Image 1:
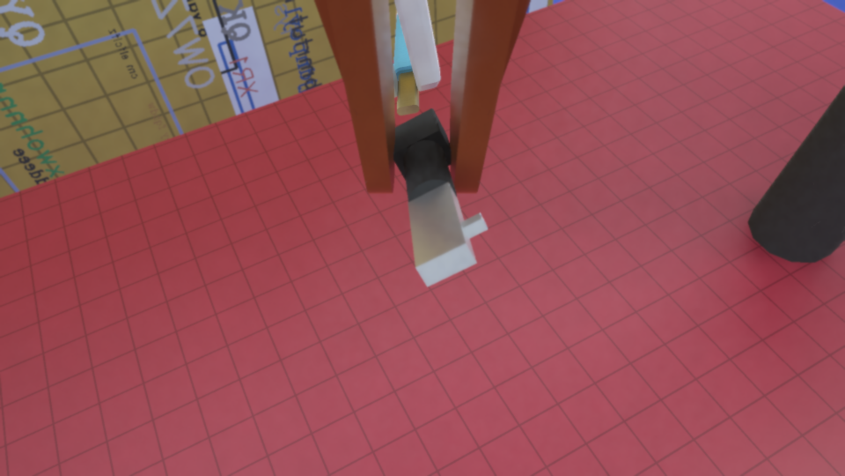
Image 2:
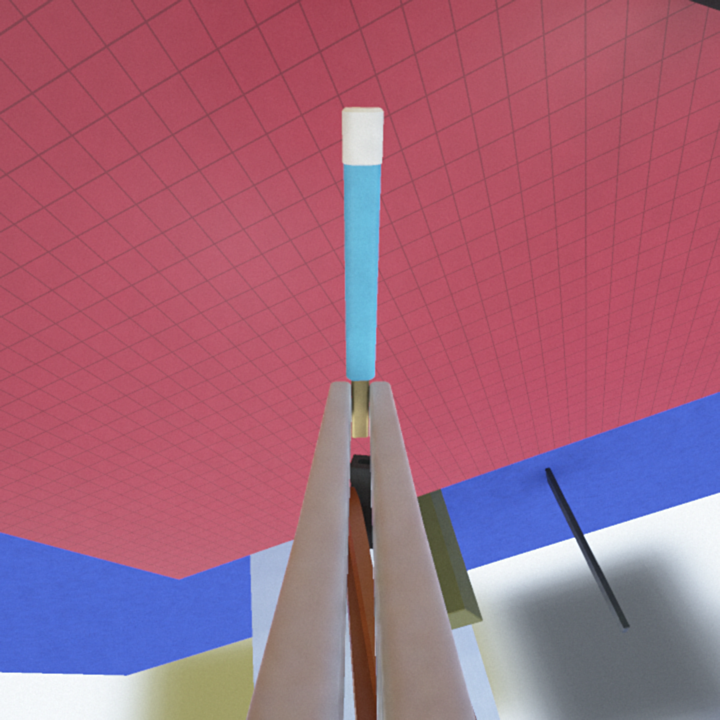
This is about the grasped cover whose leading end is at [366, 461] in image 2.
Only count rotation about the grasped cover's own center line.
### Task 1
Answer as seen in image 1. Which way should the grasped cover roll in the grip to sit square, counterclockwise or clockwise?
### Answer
Clockwise
